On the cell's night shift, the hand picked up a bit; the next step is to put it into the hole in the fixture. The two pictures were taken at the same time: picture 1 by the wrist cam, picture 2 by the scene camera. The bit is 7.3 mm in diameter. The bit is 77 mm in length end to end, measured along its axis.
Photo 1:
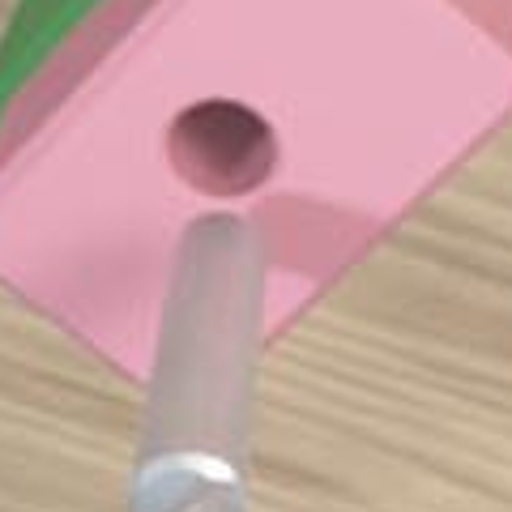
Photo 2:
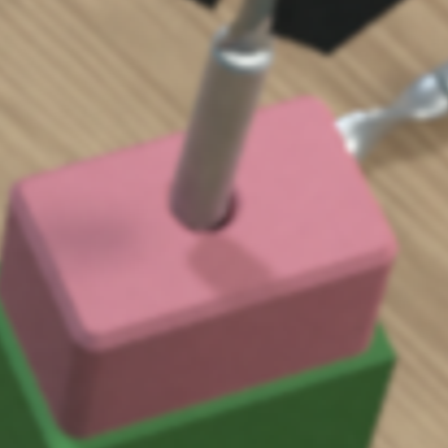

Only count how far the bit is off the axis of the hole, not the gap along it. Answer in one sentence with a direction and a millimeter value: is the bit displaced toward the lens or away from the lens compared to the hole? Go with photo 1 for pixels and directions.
It is displaced 5 mm away from the lens.

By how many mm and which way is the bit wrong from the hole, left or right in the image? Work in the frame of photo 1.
2 mm right

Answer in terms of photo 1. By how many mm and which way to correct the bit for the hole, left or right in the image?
2 mm left

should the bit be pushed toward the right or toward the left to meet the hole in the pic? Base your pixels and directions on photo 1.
toward the left

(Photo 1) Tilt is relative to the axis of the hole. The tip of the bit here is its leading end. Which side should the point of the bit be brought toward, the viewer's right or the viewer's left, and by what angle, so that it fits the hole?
The viewer's right, 2°

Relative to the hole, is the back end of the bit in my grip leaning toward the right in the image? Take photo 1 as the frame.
Yes

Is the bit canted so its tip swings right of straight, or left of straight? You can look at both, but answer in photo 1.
Left

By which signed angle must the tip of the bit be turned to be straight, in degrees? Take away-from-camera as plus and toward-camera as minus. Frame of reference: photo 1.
-2°

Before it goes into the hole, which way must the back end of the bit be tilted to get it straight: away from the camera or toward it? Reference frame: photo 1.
The back end must be tilted 2° away from the camera.

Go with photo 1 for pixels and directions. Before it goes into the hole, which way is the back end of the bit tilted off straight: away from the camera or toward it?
The back end is tilted 2° toward the camera.
